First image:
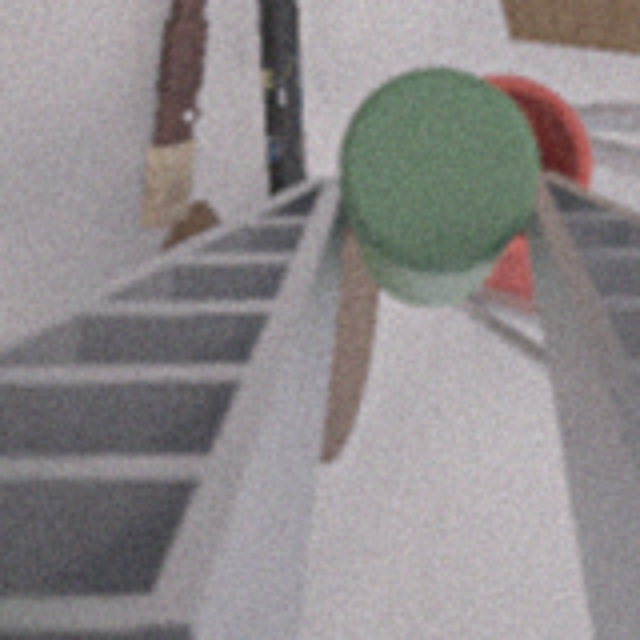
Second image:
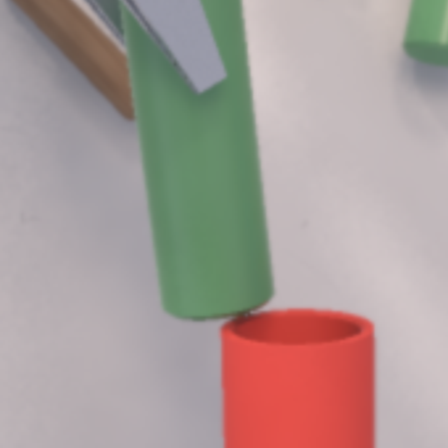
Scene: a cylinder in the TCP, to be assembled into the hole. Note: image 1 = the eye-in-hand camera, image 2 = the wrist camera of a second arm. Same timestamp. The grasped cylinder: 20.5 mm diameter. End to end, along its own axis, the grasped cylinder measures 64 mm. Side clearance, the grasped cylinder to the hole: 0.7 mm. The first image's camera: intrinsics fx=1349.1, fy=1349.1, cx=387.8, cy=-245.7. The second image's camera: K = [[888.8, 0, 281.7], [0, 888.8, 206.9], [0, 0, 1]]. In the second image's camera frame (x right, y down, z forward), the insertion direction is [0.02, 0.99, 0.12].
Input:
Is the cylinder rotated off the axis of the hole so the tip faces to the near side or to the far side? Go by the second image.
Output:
far side
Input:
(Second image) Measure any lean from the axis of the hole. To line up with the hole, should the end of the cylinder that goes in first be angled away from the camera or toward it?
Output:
toward
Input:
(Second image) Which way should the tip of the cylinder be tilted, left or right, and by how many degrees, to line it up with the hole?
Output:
Left, 5.3 degrees
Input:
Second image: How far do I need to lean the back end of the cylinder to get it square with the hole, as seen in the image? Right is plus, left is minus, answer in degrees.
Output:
5.3°
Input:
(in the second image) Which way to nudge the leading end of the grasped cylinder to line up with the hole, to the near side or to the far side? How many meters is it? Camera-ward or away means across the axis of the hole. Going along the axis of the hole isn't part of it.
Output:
near side, 0.008 m
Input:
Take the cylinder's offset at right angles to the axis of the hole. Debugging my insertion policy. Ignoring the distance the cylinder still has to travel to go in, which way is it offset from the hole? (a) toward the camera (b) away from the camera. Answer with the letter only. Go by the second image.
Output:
b
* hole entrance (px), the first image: [504, 160]
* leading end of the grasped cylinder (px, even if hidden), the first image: [428, 232]
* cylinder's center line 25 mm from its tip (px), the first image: [431, 211]
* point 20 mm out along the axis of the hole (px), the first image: [510, 122]
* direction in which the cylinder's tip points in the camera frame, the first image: [0.01, 0.43, 0.90]
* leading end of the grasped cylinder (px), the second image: [219, 305]
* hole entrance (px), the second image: [297, 326]
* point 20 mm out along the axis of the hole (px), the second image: [295, 210]
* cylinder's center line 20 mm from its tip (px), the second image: [205, 195]
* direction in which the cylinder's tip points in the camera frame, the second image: [0.11, 0.98, 0.17]
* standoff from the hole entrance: 0.002 m
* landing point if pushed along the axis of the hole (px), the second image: [219, 317]
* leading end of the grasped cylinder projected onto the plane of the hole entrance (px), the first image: [428, 236]
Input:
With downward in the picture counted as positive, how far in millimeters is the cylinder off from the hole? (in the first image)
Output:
+11 mm
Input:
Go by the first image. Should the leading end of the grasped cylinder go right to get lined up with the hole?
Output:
yes
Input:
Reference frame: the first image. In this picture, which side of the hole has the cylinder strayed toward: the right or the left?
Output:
It has strayed toward the left.
